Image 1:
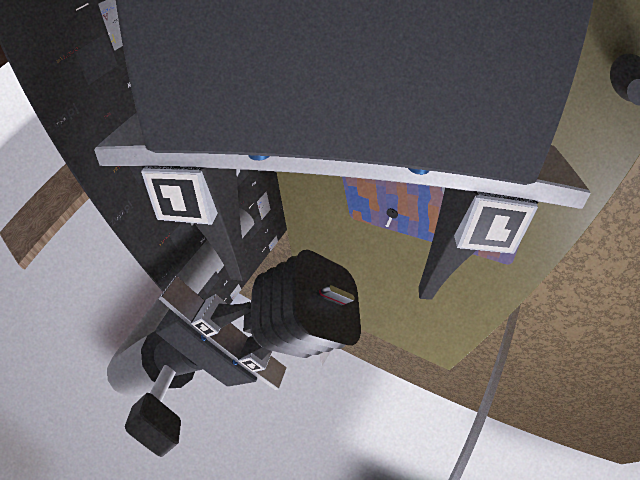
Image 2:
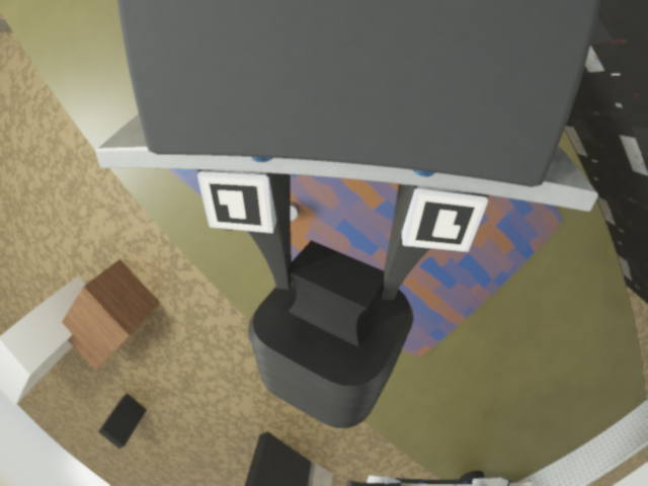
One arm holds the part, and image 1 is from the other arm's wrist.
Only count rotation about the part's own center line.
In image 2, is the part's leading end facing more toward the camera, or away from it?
Away
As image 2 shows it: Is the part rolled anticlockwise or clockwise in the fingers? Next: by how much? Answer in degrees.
24 degrees clockwise
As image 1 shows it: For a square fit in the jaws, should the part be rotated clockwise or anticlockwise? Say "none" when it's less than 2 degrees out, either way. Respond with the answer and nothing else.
Clockwise
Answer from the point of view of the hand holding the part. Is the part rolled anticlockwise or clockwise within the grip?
Clockwise
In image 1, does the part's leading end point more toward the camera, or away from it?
Toward
